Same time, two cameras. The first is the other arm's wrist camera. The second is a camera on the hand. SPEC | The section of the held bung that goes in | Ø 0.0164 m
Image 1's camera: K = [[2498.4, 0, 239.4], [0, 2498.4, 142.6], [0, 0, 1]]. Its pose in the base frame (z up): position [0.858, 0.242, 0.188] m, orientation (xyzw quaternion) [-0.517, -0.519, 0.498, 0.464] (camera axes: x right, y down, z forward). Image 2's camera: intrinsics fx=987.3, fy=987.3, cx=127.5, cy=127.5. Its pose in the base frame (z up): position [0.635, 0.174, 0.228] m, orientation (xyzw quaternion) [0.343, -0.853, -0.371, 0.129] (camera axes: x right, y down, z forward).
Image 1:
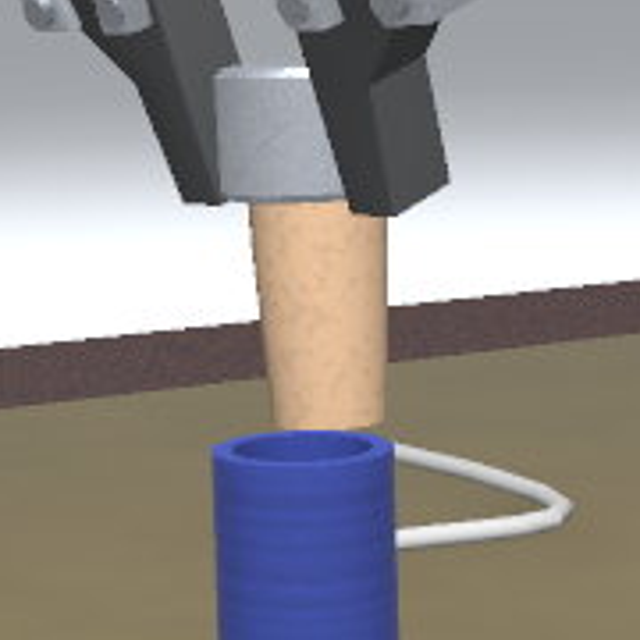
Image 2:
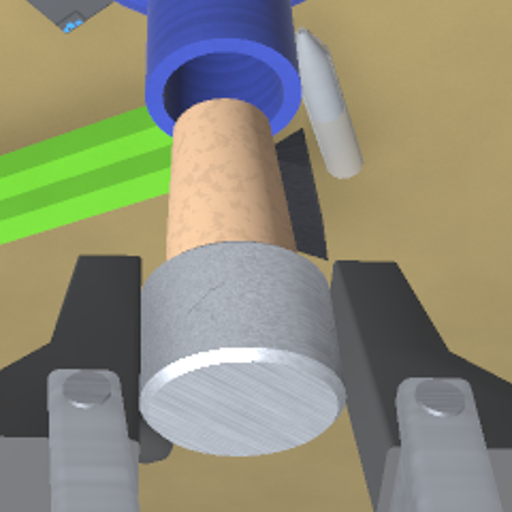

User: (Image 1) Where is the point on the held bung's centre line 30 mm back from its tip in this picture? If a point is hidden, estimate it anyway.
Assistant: (315, 173)
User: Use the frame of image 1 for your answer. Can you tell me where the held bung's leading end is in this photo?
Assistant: (329, 419)
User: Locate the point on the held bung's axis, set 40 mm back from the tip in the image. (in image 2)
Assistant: (240, 385)
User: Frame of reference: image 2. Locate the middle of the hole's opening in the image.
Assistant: (223, 97)
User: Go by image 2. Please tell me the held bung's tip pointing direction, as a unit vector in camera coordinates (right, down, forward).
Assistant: [0.01, -0.71, 0.71]
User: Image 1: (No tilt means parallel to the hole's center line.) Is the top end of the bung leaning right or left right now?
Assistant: Left
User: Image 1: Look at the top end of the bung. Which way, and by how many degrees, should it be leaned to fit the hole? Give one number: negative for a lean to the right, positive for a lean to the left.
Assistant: -1.6°
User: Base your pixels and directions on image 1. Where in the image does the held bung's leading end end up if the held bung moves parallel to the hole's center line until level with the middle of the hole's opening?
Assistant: (330, 441)
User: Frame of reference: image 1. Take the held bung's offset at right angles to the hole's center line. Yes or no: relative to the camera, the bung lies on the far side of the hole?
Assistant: Yes
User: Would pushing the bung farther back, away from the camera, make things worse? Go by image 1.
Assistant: Yes
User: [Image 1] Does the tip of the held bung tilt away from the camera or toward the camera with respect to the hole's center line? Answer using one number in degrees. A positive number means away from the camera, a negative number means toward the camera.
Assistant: -0.1
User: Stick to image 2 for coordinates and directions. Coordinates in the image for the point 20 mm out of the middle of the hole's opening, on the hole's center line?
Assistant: (228, 208)
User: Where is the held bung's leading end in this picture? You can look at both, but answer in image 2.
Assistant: (221, 133)
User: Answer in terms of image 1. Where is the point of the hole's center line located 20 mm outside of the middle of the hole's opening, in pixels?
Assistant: (297, 282)
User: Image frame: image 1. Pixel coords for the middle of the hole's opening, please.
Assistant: (302, 447)
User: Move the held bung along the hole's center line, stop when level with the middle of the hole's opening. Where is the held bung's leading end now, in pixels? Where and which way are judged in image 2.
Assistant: (221, 120)
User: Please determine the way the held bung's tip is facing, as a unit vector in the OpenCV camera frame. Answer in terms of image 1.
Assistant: [0.06, 1.00, 0.07]
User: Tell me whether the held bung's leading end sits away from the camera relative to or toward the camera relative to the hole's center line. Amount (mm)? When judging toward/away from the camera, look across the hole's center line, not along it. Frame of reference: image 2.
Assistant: away, 4.7 mm
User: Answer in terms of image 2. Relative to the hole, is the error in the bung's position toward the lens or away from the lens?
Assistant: Away from the lens
